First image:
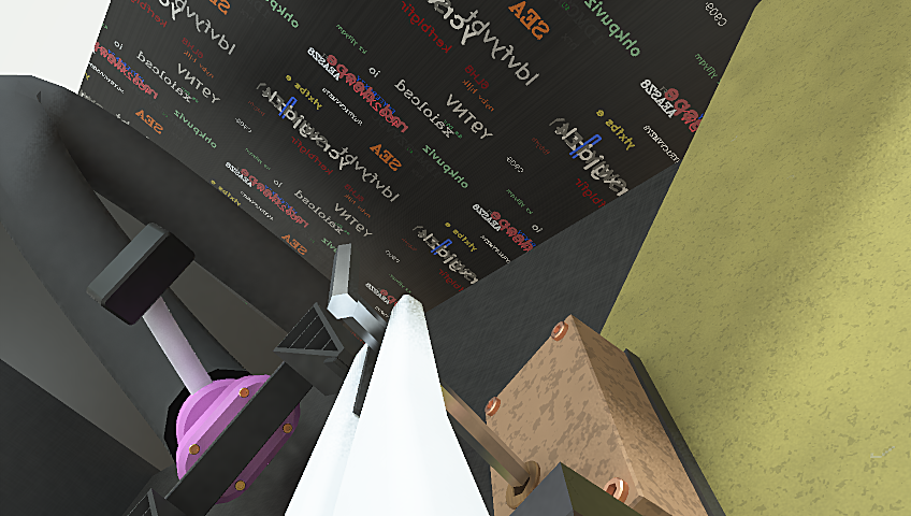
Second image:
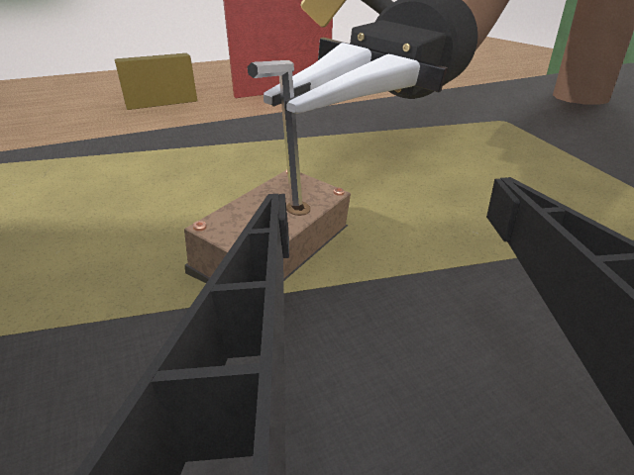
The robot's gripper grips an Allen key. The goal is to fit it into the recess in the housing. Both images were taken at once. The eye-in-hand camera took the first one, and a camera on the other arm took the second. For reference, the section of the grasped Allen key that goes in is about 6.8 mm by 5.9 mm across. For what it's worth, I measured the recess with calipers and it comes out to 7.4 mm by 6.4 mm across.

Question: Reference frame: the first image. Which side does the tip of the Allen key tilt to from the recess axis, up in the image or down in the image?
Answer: down
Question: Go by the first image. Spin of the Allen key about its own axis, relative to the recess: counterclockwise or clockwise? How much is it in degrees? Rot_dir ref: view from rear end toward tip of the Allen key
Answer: counterclockwise, 1°
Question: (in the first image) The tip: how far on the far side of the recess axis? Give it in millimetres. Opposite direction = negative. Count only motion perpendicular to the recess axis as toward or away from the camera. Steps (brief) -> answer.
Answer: The first image: tip at (520, 477), recess at (520, 483)
The second image: tip at (296, 204), recess at (298, 206)
Let g be the gap along the axis, d the offset away from the first image's camera, and s the offset downward in the first image
s ≈ -1.3 mm
In the first image it looks 0.7 mm out along the axis: 0.89 g + 0.45 d = 0.7
In the second image it looks 1.1 mm out along the axis: 0.84 g - 0.54 d - 0.04 s = 1.1
Solving: g = 1.0 mm, d = -0.4 mm
=> -0.4
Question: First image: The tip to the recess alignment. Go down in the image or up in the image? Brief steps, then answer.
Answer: Tip at (520, 477), recess at (520, 483)
Gap along the axis ≈ 1.0 mm
Pushed straight in, it lands at (523, 479)
Its miss has a component of 4.8 px up in the image
Scale that way ≈ 3.8 px/mm
Offset = 4.8 / 3.8 = 1.3 mm
=> down
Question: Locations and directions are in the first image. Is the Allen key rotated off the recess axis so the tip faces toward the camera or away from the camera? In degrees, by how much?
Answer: away, 14°
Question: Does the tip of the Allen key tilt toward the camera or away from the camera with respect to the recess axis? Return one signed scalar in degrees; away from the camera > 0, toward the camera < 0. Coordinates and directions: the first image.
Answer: +14
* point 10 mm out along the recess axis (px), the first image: (491, 464)
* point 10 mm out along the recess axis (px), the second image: (299, 191)
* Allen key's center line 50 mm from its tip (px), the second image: (288, 112)
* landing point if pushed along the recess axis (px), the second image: (296, 206)
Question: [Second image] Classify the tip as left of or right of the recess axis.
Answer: left
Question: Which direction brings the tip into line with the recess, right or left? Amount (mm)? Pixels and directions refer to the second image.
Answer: right, 1.2 mm
